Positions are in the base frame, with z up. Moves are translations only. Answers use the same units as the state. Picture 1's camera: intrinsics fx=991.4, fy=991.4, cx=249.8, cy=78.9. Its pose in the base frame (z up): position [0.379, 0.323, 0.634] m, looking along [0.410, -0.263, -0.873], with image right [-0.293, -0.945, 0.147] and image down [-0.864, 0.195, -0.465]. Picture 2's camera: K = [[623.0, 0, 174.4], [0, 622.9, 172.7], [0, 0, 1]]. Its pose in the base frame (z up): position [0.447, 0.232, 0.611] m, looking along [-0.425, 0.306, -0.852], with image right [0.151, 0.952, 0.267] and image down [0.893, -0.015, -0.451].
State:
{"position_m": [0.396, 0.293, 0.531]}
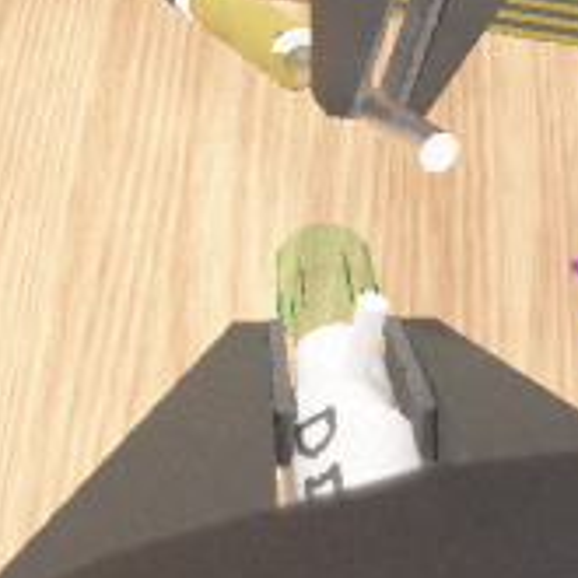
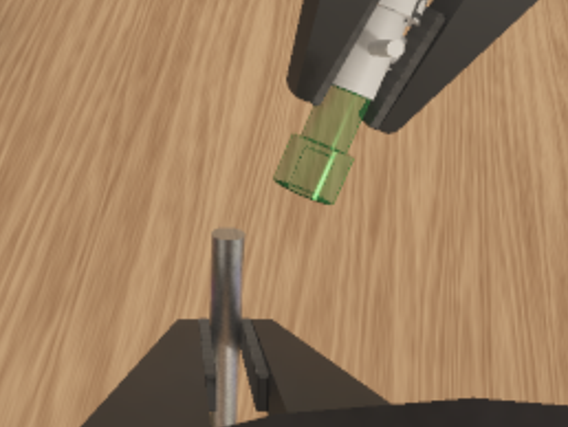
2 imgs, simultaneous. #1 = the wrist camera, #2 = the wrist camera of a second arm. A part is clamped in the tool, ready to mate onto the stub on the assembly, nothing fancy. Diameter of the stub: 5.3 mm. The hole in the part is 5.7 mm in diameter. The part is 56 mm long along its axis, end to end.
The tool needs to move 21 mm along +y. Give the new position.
[0.396, 0.314, 0.531]
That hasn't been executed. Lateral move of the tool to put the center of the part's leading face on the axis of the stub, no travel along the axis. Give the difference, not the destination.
[0.007, -0.018, 0.006]
